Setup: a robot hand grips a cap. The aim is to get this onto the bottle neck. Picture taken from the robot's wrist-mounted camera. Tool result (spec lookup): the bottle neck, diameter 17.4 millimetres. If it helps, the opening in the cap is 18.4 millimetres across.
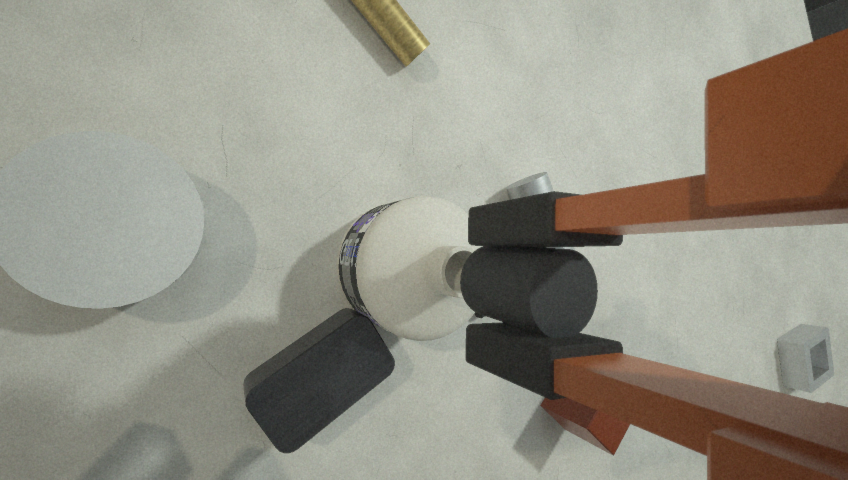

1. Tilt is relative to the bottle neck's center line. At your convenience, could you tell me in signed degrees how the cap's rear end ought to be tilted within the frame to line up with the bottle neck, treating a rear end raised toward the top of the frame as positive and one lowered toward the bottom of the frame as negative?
+2°
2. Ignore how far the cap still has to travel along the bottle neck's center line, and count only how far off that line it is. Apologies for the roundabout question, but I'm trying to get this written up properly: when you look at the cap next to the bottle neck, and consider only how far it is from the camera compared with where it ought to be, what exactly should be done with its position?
Move it farther from the camera
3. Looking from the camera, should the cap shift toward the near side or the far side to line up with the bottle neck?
Far side
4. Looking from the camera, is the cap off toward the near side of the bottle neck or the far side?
Near side
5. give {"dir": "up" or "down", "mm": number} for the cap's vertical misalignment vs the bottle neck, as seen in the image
{"dir": "down", "mm": 1.5}
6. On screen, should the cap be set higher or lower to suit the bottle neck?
higher
